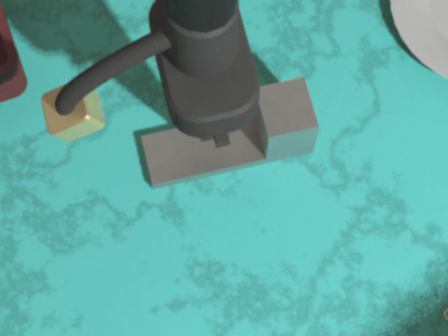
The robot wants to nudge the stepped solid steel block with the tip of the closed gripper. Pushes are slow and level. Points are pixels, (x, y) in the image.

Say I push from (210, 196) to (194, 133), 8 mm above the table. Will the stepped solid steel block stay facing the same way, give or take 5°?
No.
